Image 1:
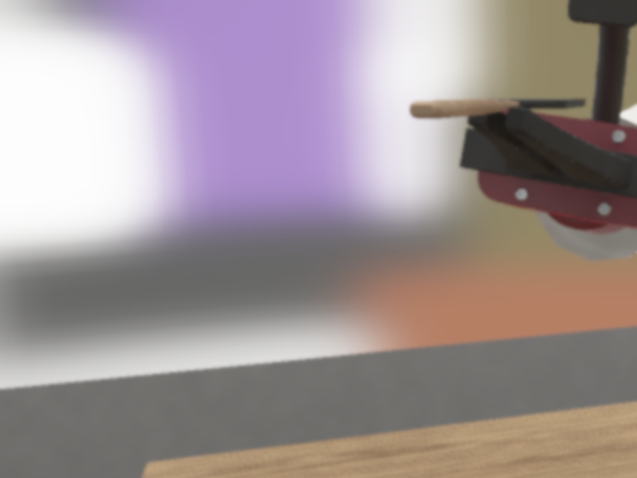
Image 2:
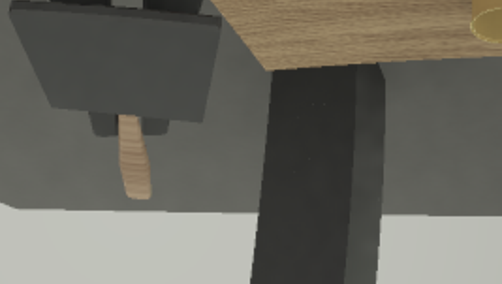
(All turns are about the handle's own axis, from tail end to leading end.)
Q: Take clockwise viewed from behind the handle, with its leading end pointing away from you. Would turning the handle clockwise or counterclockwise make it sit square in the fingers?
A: counterclockwise
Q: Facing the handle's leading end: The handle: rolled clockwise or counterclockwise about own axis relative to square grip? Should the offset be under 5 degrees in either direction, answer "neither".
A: counterclockwise
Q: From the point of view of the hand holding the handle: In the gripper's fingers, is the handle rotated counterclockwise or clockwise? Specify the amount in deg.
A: clockwise, 8 degrees
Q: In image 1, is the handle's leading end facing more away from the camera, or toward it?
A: toward
